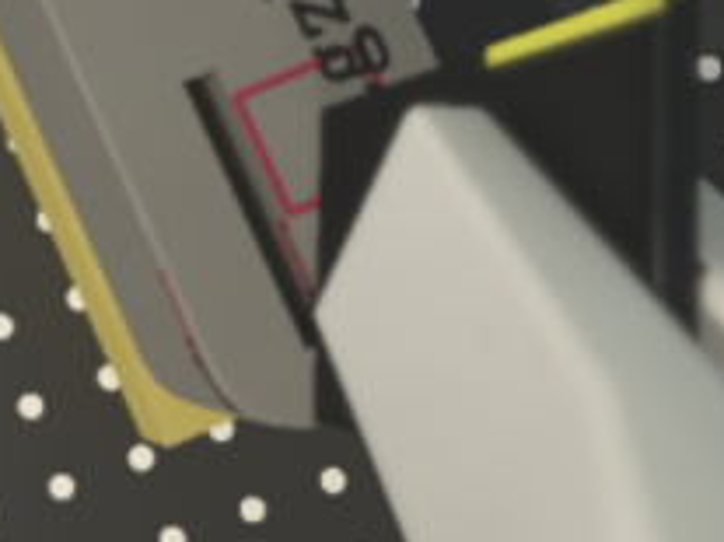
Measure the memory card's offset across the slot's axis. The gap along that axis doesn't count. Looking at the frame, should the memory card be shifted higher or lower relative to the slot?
Higher

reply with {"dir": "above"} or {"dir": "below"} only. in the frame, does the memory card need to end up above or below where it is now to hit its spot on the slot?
{"dir": "above"}

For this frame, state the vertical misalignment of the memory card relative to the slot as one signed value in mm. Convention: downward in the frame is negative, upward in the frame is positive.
-5 mm

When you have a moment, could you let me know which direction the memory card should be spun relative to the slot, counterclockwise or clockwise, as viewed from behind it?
Counterclockwise

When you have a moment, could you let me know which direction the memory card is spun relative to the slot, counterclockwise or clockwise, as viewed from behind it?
Clockwise

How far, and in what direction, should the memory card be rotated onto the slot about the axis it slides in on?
27 degrees counterclockwise
